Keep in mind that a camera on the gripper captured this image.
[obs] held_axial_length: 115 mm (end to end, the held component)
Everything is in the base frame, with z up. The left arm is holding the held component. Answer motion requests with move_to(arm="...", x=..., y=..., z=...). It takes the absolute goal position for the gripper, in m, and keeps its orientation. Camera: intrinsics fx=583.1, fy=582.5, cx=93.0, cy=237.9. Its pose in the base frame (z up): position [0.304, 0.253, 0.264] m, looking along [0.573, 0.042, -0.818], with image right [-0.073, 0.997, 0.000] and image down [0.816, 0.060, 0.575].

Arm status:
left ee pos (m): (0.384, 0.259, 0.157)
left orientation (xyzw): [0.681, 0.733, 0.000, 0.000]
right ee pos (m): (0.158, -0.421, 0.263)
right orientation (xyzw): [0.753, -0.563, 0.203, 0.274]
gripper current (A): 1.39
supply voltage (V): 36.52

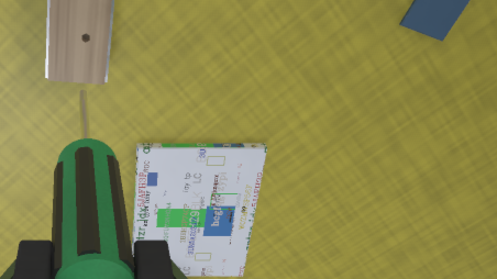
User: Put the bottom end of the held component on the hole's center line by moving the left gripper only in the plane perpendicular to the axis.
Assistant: move_to(arm="left", x=0.374, y=0.259, z=0.157)
